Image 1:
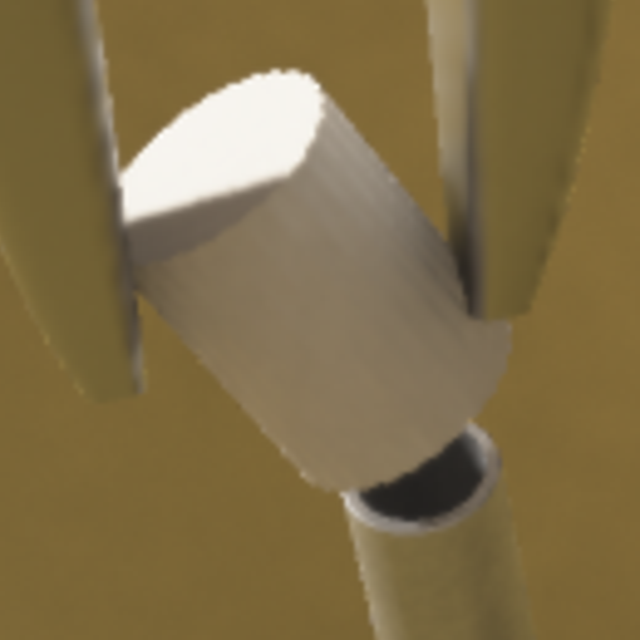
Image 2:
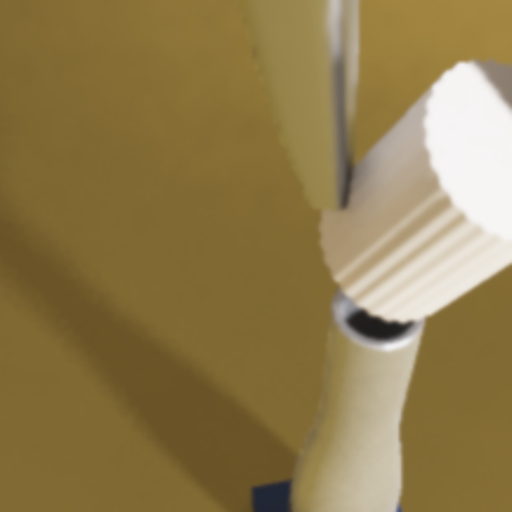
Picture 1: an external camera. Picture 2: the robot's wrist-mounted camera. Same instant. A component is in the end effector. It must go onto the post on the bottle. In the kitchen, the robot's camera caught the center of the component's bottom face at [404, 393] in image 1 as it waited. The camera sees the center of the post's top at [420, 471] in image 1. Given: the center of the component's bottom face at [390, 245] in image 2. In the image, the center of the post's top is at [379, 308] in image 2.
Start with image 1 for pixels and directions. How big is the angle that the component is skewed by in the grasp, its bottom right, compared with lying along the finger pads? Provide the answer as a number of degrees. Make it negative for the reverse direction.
+28

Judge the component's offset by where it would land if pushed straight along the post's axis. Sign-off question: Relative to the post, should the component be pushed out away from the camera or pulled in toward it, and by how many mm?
Out away from the camera, 1.3 mm

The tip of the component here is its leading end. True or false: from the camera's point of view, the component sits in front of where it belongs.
True

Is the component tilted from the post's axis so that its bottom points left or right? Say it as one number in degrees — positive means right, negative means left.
+23

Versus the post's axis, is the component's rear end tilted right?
no

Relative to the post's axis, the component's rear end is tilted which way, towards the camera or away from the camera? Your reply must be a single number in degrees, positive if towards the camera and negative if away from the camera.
-11

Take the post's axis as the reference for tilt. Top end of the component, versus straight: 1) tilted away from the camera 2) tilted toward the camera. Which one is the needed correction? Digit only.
2
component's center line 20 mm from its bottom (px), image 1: [216, 172]
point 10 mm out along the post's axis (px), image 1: [397, 361]
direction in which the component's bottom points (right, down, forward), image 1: [0.47, 0.72, 0.52]
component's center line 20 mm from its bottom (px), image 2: [503, 153]
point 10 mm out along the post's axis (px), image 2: [390, 246]
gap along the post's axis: 8.5 mm
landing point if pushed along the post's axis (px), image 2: [380, 298]
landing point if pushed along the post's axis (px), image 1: [424, 486]

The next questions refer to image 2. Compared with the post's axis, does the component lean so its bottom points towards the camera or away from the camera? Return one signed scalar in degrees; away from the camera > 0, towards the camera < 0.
+11
